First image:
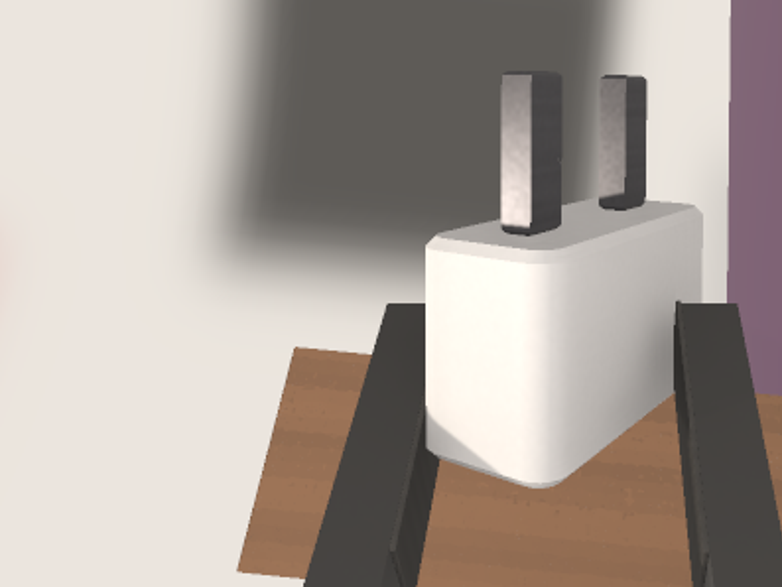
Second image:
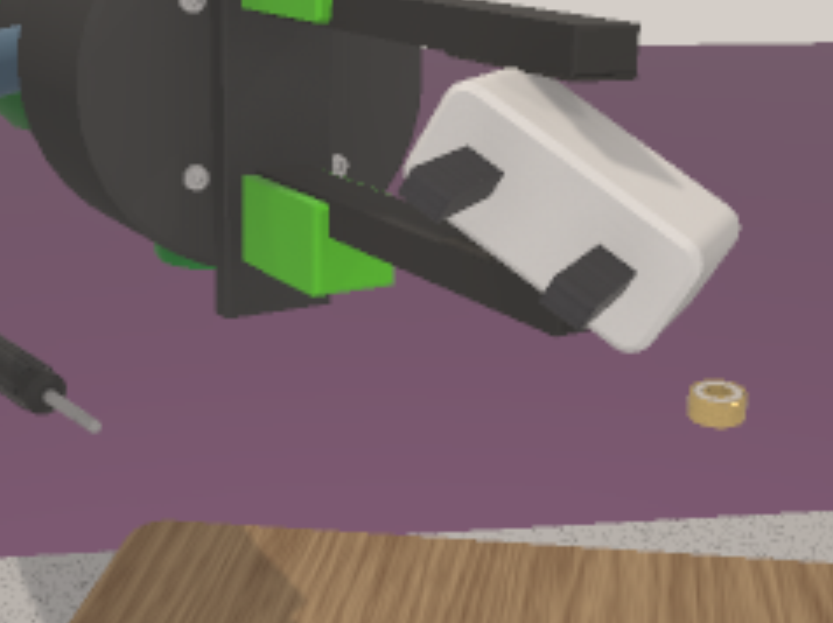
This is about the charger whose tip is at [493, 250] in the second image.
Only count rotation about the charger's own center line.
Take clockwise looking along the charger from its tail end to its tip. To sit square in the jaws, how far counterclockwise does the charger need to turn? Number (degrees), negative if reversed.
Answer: -30

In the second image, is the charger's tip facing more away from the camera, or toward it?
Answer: toward
